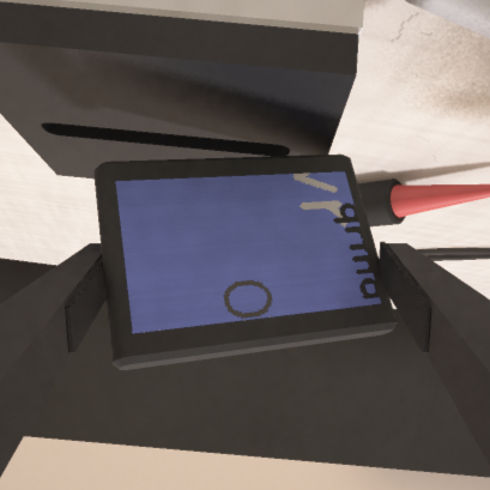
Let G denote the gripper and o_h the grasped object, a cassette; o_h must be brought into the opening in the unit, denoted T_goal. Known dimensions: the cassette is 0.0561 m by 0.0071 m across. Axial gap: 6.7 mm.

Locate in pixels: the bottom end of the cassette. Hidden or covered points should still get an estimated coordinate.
x=229, y=163

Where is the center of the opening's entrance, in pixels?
x=165, y=139

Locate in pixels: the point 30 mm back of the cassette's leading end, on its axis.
x=255, y=298

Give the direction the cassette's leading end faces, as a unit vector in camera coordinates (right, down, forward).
[-0.18, -0.90, 0.39]

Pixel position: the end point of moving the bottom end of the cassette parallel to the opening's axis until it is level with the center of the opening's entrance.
x=232, y=133

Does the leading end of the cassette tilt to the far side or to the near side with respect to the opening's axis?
far side

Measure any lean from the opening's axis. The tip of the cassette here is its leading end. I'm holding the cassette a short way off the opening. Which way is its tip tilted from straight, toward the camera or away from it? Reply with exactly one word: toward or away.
away

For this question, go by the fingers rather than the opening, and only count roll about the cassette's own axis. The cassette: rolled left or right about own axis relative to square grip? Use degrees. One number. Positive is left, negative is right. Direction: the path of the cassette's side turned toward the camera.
-16

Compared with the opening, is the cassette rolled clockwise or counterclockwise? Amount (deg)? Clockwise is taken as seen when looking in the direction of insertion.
clockwise, 16°

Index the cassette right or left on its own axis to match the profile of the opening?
left

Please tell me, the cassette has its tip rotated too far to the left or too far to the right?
Too far to the left.

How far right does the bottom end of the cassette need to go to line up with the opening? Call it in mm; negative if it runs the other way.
-14.4

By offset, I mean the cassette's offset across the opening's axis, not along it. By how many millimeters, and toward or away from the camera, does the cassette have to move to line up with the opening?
9.3 mm away from the camera.

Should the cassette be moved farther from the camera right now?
Yes
